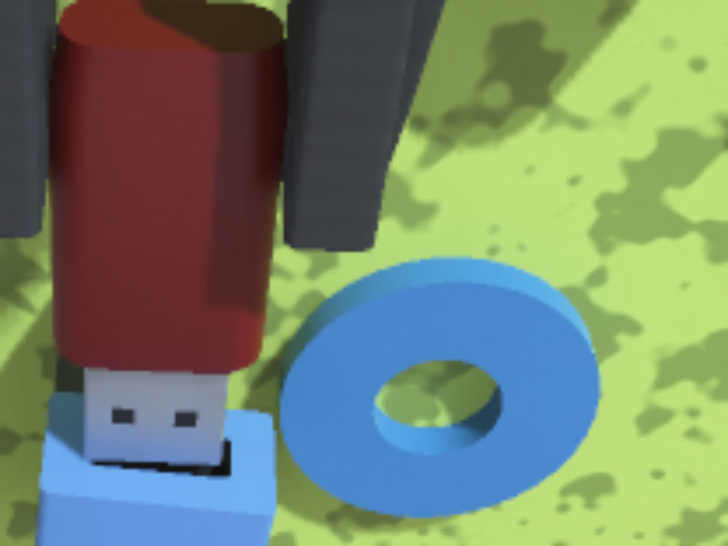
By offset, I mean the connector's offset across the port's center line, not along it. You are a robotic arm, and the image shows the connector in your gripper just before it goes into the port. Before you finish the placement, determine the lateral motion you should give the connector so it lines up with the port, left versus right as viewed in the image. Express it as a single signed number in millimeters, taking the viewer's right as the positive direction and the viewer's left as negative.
+0.7 mm

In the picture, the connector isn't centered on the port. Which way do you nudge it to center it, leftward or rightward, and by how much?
Rightward, 0.7 mm

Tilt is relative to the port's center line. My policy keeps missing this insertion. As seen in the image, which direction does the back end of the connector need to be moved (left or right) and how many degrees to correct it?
Right, 5 degrees

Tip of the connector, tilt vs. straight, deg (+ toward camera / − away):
-2°
